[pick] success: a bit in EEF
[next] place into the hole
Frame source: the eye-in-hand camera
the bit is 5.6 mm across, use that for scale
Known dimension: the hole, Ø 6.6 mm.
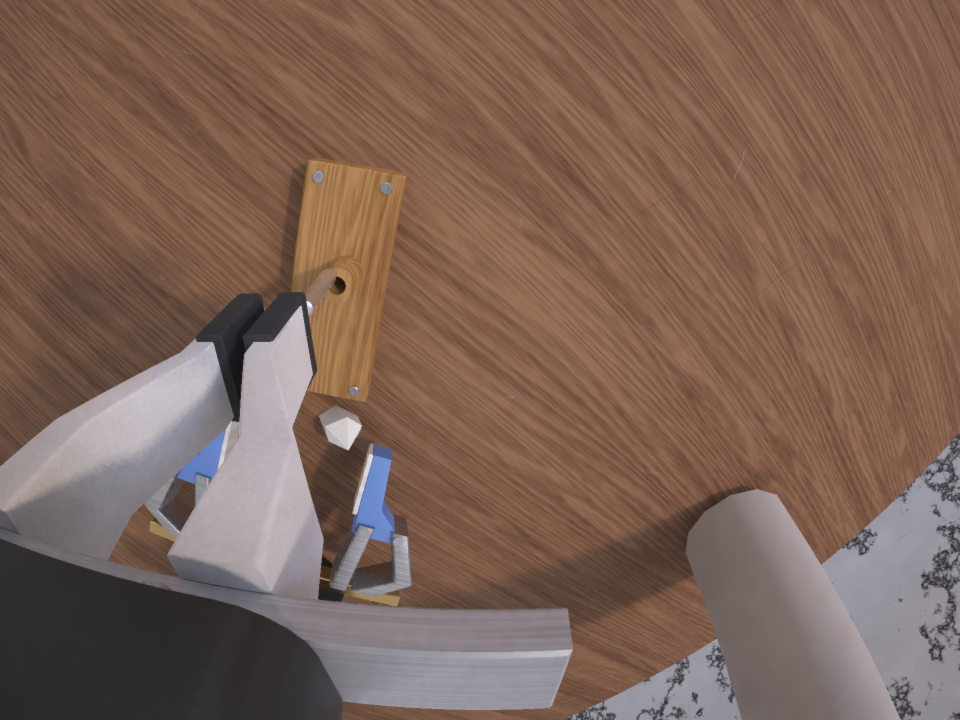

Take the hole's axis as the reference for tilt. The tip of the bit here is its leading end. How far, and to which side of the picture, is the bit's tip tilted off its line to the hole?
3° to the right

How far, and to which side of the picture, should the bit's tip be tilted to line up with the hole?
3° to the left

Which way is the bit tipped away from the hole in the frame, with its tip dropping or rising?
rising

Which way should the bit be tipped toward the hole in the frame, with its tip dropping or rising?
dropping

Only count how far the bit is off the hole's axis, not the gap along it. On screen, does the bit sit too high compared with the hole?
Yes

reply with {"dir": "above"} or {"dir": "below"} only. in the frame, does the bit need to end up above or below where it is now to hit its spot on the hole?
{"dir": "below"}
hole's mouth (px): (336, 285)
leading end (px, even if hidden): (328, 276)
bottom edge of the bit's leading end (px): (329, 282)
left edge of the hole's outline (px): (327, 286)
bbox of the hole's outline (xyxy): [327, 276, 345, 294]
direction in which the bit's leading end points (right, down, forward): [0.00, -0.50, 0.87]
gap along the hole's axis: 0.3 mm
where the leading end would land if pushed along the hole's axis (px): (328, 276)
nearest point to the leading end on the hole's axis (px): (336, 286)
